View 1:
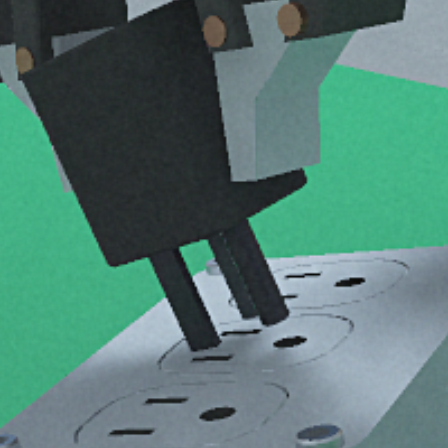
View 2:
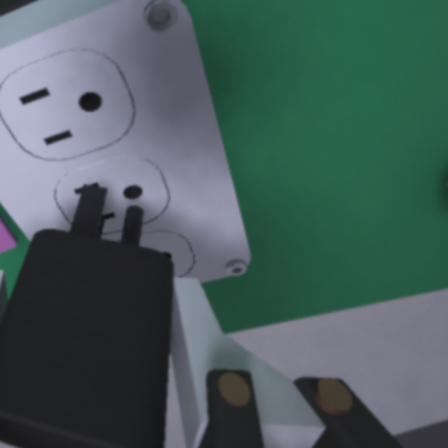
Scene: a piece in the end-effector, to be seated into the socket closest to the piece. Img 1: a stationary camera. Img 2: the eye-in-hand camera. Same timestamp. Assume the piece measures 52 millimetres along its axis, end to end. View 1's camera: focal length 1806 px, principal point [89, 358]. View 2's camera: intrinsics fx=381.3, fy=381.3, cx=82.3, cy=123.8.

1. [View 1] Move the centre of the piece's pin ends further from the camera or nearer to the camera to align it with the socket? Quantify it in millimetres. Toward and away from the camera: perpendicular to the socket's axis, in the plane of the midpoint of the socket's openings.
0.1 mm nearer

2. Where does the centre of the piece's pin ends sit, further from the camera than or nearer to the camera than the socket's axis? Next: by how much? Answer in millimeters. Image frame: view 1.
0.1 mm further

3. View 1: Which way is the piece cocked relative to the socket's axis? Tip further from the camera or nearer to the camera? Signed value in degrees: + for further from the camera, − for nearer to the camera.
-7

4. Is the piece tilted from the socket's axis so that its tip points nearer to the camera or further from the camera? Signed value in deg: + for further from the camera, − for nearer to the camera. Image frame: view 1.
-7

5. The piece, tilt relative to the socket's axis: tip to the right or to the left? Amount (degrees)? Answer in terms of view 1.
14° right

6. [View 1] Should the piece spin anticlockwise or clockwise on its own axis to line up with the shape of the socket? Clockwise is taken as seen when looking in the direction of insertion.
anticlockwise

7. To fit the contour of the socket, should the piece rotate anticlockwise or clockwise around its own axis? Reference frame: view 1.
anticlockwise
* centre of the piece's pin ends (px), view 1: [253, 327]
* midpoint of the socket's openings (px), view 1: [255, 343]
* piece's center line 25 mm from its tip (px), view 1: [189, 185]
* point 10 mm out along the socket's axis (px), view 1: [245, 284]
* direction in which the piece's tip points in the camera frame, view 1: [0.42, 0.90, 0.14]
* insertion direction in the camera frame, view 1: [0.19, 0.94, 0.28]
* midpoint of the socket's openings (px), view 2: [112, 198]
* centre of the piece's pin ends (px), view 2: [113, 205]
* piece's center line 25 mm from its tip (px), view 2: [94, 294]
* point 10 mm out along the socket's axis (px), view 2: [116, 227]
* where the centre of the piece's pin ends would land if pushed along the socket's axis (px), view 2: [112, 198]
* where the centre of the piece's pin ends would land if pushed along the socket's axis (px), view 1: [256, 343]

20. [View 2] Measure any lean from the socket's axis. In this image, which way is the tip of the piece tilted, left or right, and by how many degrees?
Right, 15 degrees
